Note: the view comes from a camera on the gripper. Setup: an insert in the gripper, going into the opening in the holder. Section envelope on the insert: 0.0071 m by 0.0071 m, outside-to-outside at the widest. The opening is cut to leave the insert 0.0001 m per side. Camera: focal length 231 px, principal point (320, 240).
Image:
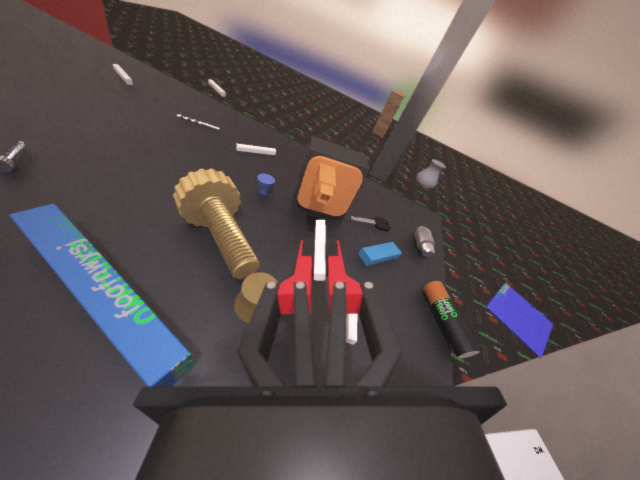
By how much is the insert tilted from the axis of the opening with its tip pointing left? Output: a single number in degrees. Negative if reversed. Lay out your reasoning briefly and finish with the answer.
Tip at (320, 223)
50 mm back along its center line: (319, 275)
If it were straight, that would be at (318, 275)
The difference has a component of 0.7 px right
At about 1.61 px/mm, that's 0.7 / 1.61 = 0.4 mm
Its back end leans asin(0.4 / 50) = 0° that way
Answer: 0
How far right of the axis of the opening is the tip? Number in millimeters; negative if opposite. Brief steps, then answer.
Tip at (320, 223), opening at (324, 198)
Gap along the axis ≈ 19.3 mm
Pushed straight in, it lands at (321, 208)
Its miss has a component of 3.3 px left
Scale that way ≈ 1.22 px/mm
Offset = 3.3 / 1.22 = 2.7 mm
Answer: -2.7
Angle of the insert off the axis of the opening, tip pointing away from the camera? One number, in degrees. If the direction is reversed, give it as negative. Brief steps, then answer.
If it were straight, the insert would be seen about 41° from end-on
It's seen about 40° from end-on
Its back end leans 41 - 40 = 1° towards the camera, so its tip points away from the camera
Answer: 1
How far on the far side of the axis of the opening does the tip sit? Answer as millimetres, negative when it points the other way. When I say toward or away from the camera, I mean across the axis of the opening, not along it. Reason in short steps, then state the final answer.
Tip at (320, 223), opening at (324, 198)
Gap along the axis ≈ 19.3 mm
Pushed straight in, it lands at (321, 208)
Its miss has a component of 9.8 px away from the camera
Scale that way ≈ 1.0 px/mm
Offset = 9.8 / 1.0 = 9.8 mm
Answer: 9.8
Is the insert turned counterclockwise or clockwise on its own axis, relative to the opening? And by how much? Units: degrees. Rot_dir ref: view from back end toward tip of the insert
Hard to tell from this view: probably between 1° counterclockwise and 33° counterclockwise. A closer look or another angle would help.
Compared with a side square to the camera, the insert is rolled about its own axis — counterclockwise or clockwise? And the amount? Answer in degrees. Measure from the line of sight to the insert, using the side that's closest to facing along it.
Unclear from this view: somewhere between 4° clockwise and 28° counterclockwise. I'd look again from closer, or from another side.
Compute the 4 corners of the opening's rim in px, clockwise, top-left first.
(321, 193), (330, 196), (327, 203), (318, 200)
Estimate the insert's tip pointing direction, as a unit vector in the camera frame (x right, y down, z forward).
[0.01, -0.70, 0.72]
